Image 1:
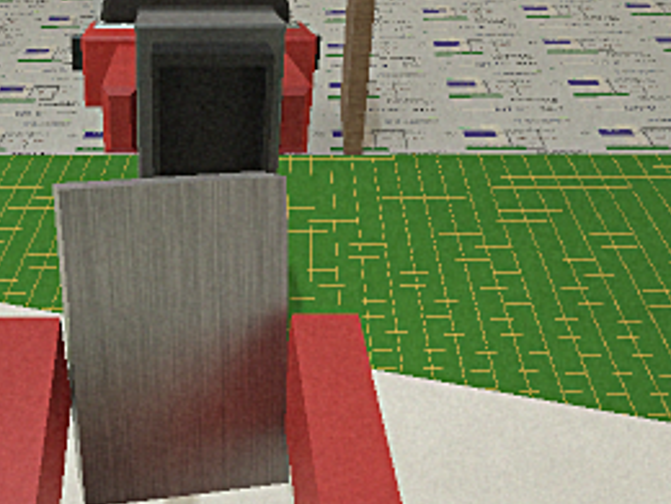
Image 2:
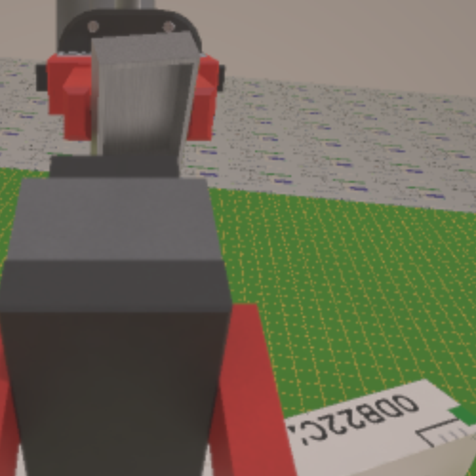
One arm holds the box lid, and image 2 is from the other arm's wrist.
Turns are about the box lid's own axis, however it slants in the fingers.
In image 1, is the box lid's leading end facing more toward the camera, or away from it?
Away

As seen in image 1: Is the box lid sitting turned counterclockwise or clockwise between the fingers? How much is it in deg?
Counterclockwise, 2°

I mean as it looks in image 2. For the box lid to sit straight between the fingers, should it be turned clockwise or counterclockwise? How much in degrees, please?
Counterclockwise, 2°

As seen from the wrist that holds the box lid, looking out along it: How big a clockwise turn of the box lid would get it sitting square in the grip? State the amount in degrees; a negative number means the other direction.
2
